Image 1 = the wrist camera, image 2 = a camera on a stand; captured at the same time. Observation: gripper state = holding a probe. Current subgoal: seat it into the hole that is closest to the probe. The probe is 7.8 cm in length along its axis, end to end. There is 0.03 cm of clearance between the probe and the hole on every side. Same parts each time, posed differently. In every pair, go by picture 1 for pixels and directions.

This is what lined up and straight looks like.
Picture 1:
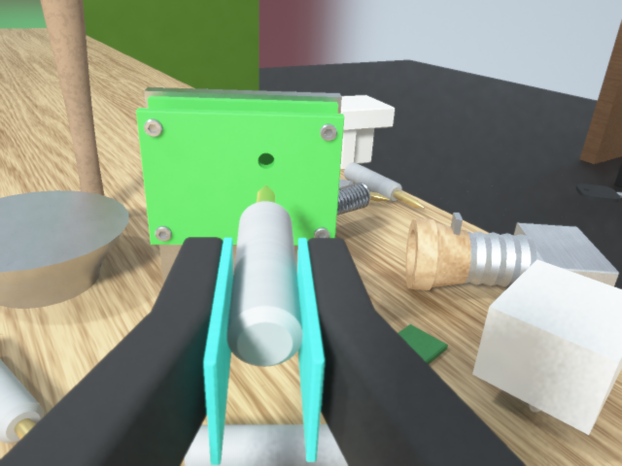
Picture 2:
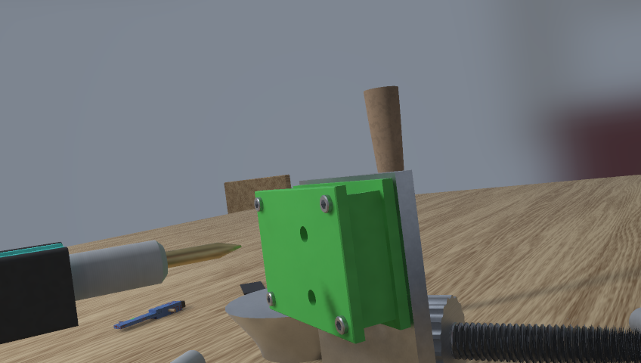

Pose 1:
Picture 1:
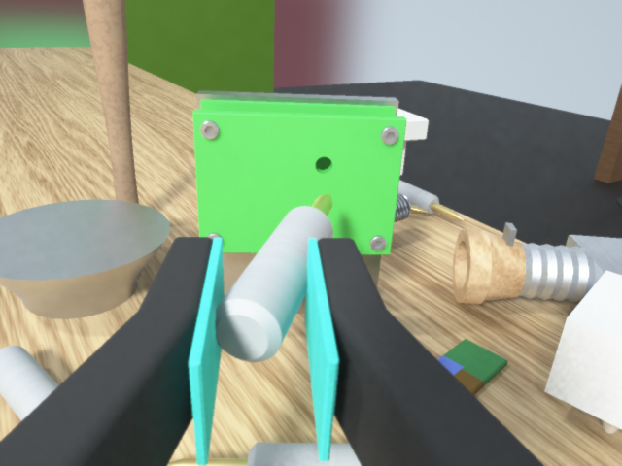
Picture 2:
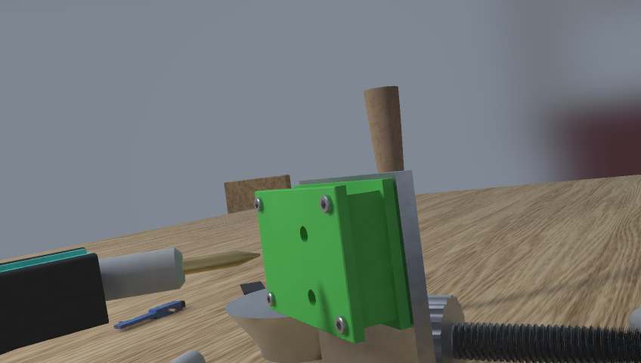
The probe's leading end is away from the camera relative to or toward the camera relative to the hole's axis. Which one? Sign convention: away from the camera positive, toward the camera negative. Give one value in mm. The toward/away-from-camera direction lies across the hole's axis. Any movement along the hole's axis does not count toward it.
4
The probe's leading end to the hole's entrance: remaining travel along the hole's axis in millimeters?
18 mm
